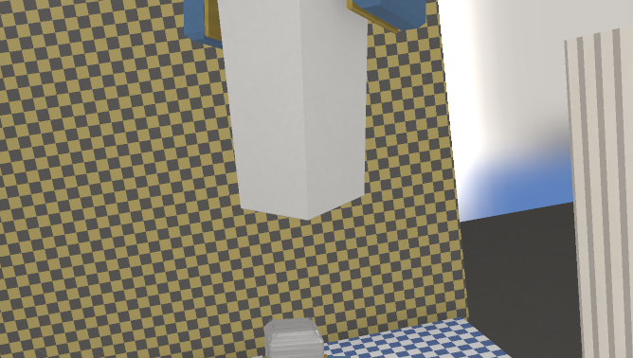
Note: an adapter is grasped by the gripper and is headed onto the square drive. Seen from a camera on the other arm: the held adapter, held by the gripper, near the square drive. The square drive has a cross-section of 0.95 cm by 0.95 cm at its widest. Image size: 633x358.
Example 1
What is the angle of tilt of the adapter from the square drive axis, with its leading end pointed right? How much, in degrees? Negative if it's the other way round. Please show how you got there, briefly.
Leading end at [298, 186]
20 mm back along its center line: [292, 65]
If it were straight, that would be at [295, 60]
The difference has a component of 3.9 px left
At about 6.59 px/mm, that's 3.9 / 6.59 = 0.6 mm
Its tail end leans asin(0.6 / 20) = 2° that way, so its leading end points right
Final answer: 2
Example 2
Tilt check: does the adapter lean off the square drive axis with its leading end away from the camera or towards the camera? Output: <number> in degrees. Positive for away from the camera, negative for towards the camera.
21
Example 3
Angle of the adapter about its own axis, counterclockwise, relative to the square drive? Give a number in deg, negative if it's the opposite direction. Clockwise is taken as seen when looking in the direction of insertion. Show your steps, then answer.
Across its leading end, its midline runs from [244, 208] to [346, 166]
Matched to the square drive, that would run from [234, 193] to [360, 179]
So it's rolled about 29° counterclockwise
Final answer: 29
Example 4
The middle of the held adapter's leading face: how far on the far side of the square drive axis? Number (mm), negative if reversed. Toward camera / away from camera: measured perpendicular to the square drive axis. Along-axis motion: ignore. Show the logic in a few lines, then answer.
Leading end at [298, 186], square drive at [292, 324]
Gap along the axis ≈ 24.9 mm
Pushed straight on, it lands at [300, 329]
Its miss has a component of 4.3 px towards the camera
Scale that way ≈ 2.17 px/mm
Offset = 4.3 / 2.17 = 2.0 mm
Final answer: -2.0
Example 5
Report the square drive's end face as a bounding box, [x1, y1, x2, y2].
[268, 315, 318, 334]
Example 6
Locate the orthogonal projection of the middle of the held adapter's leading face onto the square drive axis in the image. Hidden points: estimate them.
[289, 184]
